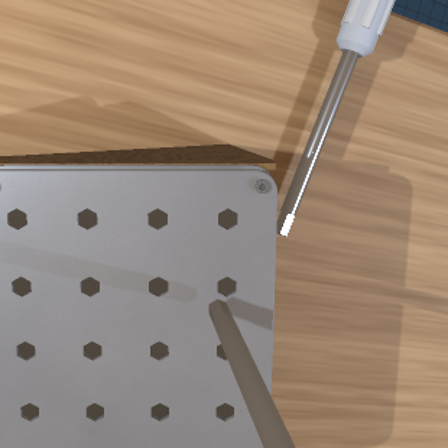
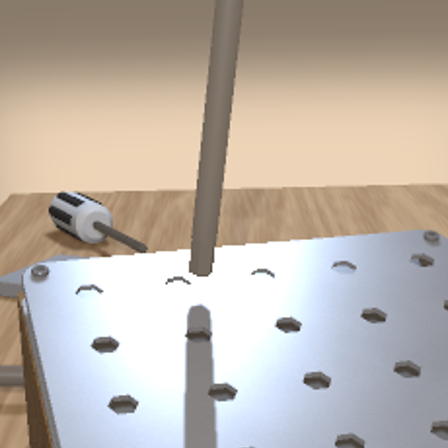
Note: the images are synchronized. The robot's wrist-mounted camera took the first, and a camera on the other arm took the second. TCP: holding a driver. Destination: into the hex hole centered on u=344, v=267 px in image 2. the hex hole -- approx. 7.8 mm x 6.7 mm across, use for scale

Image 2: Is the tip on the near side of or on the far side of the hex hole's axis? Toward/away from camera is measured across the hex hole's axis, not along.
Near side

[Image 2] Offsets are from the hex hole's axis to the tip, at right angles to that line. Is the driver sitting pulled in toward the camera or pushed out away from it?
Pulled in toward the camera, 18.8 mm.

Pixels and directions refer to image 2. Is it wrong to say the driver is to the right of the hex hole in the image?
Yes

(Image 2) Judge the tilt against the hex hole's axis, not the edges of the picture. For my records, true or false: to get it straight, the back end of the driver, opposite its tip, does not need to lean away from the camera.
True

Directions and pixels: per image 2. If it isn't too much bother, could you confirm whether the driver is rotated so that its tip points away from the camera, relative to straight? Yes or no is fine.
No

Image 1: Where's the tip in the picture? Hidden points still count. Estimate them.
(217, 307)

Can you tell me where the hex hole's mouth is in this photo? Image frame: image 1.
(225, 412)

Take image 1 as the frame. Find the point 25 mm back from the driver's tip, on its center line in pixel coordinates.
(235, 348)

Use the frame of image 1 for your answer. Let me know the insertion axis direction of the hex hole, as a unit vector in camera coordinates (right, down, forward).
[0.00, -0.21, 0.98]

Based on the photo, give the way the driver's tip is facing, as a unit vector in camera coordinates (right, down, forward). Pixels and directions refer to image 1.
[-0.18, -0.30, 0.94]

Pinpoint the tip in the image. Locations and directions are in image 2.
(200, 272)

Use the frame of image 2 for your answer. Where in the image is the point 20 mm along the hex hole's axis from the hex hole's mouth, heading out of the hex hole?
(353, 207)

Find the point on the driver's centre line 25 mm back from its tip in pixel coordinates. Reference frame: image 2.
(209, 185)

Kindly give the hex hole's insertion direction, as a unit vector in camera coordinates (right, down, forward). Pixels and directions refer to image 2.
[-0.08, 0.80, 0.59]

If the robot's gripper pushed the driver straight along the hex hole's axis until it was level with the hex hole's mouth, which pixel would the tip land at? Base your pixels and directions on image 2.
(199, 289)

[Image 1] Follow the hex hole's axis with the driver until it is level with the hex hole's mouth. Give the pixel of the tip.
(216, 300)
